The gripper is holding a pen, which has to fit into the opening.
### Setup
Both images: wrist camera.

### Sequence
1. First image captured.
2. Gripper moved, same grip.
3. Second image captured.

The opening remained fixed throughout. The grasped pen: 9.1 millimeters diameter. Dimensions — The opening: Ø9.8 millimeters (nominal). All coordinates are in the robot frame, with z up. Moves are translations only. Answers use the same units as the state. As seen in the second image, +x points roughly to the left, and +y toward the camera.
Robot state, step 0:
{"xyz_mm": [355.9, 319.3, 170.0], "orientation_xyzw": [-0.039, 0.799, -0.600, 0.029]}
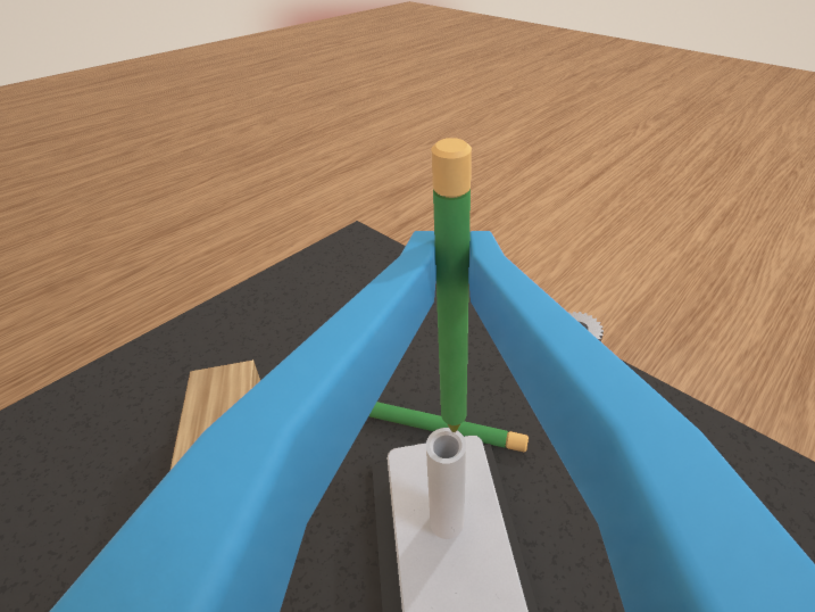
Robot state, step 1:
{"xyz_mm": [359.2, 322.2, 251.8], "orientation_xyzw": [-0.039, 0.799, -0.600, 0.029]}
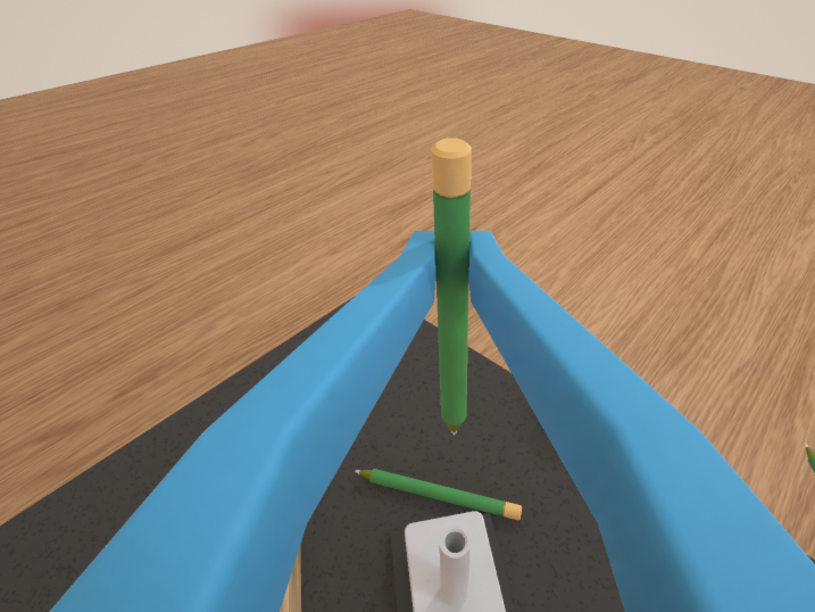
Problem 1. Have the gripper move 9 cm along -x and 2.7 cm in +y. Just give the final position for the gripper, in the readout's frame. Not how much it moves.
[269.2, 349.2, 251.8]

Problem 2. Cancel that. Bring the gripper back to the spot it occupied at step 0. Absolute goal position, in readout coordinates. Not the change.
[355.9, 319.3, 170.0]

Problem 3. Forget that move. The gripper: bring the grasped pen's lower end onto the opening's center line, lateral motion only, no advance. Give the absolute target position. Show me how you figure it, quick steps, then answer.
Now at [359.2, 322.2, 251.8]
Move by [-0.7, 0.9, 0.0]
x: 359.2 - 0.7 = 358.5
y: 322.2 + 0.9 = 323.1
z: 251.8 + 0.0 = 251.8
Answer: [358.5, 323.1, 251.8]

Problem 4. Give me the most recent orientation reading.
[-0.039, 0.799, -0.600, 0.029]
